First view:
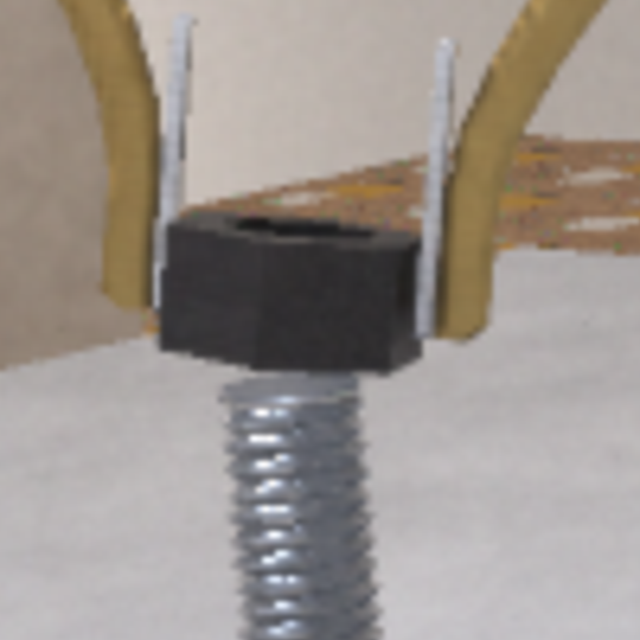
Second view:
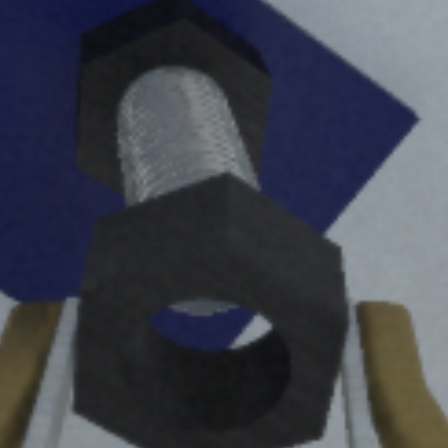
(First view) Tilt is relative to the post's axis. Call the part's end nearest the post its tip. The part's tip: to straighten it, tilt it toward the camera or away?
Away, by 3°.
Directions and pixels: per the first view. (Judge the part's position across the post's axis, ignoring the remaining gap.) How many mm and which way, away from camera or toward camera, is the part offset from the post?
3.5 mm away from the camera.
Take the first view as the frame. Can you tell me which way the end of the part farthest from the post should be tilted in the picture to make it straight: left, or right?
Left
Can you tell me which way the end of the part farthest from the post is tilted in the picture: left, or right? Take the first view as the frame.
Right
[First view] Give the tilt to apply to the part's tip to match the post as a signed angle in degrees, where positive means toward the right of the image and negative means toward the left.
+10°
